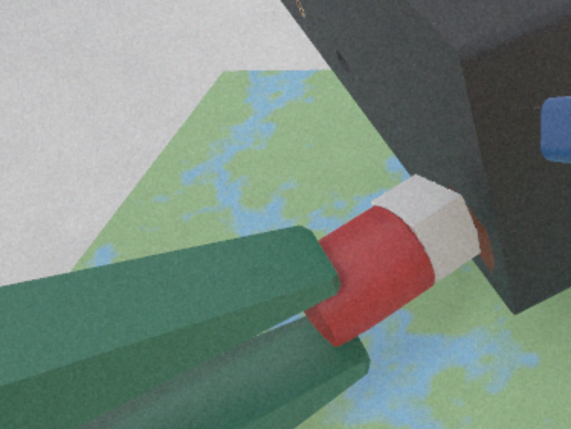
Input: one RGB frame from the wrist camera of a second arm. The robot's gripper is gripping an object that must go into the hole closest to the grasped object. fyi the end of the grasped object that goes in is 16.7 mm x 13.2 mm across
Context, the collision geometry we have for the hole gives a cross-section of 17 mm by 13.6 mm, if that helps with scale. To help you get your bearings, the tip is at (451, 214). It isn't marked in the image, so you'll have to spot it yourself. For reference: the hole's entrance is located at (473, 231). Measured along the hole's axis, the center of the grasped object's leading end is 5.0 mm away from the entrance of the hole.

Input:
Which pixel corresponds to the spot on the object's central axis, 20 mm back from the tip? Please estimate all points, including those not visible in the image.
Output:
(359, 274)
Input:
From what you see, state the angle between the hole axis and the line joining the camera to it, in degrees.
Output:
77.8°
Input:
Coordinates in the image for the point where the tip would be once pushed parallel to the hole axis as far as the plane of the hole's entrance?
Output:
(476, 202)
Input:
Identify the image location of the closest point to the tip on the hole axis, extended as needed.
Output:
(451, 242)
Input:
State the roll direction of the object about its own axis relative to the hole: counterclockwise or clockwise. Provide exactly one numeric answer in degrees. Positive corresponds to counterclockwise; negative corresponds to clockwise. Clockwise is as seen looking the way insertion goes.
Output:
15.3
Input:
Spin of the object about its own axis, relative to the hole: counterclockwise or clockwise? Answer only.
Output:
Counterclockwise
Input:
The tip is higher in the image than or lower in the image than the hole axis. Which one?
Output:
Higher
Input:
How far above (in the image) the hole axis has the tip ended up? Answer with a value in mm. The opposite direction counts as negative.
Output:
5
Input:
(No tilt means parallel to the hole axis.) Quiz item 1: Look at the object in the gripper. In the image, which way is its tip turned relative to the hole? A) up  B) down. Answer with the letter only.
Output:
A
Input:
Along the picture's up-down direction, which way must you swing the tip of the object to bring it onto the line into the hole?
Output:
Downward
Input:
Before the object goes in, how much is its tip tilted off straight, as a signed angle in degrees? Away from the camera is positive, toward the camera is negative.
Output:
+7.4°
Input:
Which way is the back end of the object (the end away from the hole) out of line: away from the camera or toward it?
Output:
Toward it
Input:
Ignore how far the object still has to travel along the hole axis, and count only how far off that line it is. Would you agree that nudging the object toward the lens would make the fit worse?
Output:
Yes
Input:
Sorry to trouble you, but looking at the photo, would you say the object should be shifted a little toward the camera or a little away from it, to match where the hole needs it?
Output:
away
